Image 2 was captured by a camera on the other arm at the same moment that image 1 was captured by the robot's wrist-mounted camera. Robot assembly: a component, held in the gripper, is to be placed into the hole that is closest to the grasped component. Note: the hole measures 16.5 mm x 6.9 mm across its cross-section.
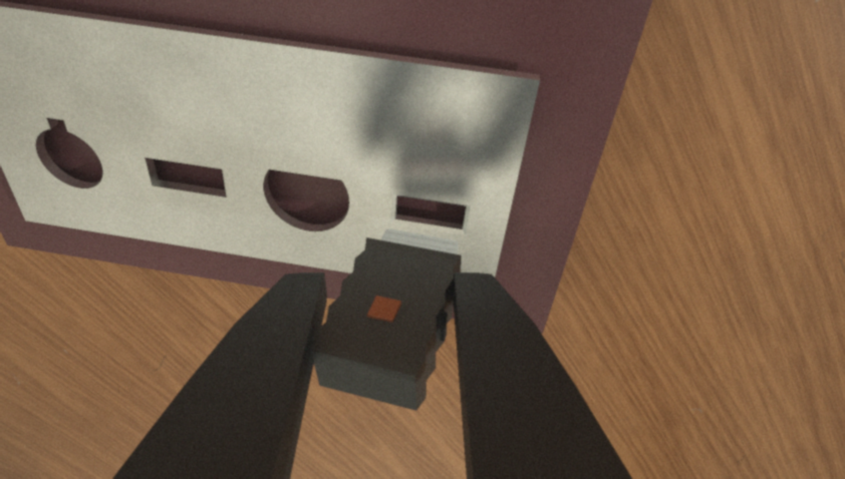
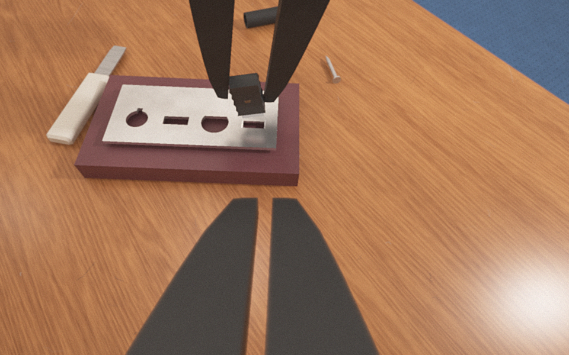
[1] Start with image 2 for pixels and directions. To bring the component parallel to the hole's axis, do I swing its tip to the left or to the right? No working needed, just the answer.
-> Left

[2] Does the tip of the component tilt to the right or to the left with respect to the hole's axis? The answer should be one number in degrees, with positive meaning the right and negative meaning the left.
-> 9

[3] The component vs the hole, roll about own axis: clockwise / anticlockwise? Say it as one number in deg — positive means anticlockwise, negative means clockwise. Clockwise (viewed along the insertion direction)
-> 5

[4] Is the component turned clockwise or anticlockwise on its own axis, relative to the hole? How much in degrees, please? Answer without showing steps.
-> Anticlockwise, 5°

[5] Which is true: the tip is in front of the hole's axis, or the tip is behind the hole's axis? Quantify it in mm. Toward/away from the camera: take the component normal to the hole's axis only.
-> 0.0 mm

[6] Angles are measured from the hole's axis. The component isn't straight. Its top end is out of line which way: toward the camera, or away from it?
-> toward

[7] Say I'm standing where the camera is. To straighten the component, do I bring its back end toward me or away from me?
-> Away

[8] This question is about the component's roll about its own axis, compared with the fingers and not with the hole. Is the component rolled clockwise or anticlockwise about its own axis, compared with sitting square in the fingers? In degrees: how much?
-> Anticlockwise, 1°
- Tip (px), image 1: [422, 245]
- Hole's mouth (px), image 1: [429, 215]
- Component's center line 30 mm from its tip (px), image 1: [375, 354]
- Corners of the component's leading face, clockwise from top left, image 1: [388, 228], [457, 240], [456, 261], [390, 249]
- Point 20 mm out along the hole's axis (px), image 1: [417, 270]
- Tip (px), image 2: [253, 113]
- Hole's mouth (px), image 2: [253, 123]
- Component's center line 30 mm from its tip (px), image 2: [244, 86]
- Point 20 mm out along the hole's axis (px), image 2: [252, 105]
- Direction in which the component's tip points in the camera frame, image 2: [0.10, 0.45, 0.89]
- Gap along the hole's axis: 11.5 mm
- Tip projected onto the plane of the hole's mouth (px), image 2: [253, 123]
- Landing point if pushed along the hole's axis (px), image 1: [429, 215]

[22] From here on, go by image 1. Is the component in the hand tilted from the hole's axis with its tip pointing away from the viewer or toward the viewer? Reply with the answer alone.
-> Toward
